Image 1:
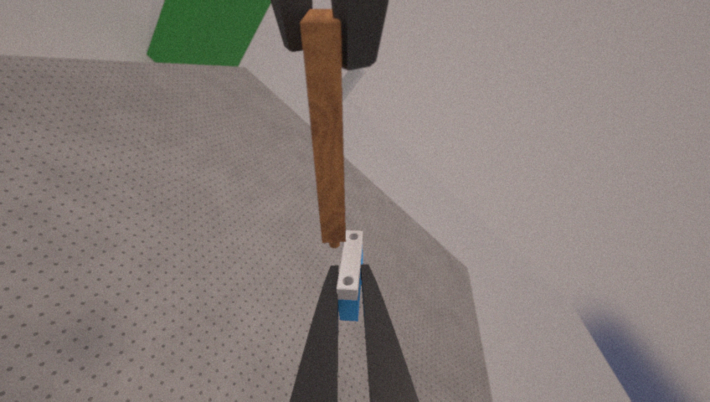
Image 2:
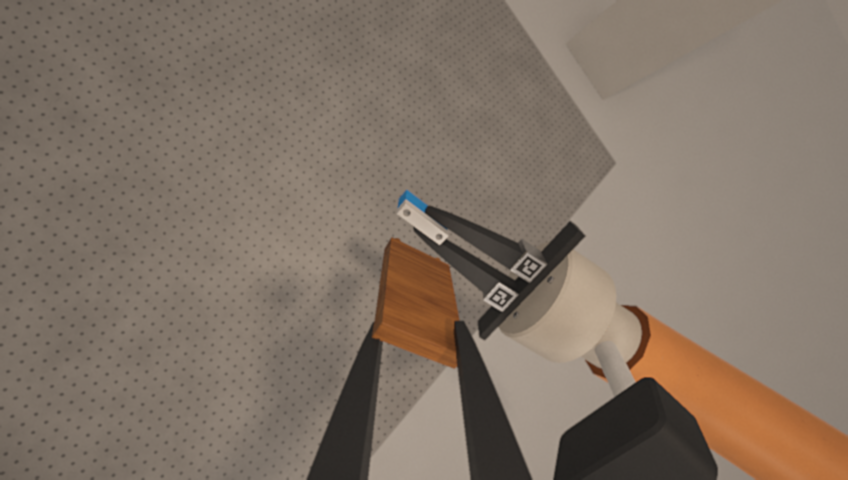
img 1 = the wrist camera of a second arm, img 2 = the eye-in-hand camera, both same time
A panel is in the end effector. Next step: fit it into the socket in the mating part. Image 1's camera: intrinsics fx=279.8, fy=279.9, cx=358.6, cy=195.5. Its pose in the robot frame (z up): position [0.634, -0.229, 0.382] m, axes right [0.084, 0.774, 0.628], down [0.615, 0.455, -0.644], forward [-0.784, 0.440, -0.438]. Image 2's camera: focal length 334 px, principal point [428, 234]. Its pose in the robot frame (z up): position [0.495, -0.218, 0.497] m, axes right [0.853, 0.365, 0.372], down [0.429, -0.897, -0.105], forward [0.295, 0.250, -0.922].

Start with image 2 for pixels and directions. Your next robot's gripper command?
Turn the panel 9 deg clockwise, as seen from its rear end. Shift the panel 3.8 mm right and 5.0 mm towards the camera. Then slide it straight in.
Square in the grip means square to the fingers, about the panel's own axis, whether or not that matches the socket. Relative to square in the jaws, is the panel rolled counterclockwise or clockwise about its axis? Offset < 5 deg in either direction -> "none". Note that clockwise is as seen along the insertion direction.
clockwise
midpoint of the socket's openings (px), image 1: [350, 256]
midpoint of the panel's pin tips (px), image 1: [333, 222]
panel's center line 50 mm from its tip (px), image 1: [326, 99]
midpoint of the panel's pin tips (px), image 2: [417, 250]
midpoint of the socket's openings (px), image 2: [423, 225]
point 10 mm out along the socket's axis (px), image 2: [423, 233]
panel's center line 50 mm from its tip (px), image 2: [419, 308]
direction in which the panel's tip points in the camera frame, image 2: [-0.05, -0.46, 0.88]
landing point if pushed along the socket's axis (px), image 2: [417, 232]
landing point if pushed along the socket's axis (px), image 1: [337, 256]
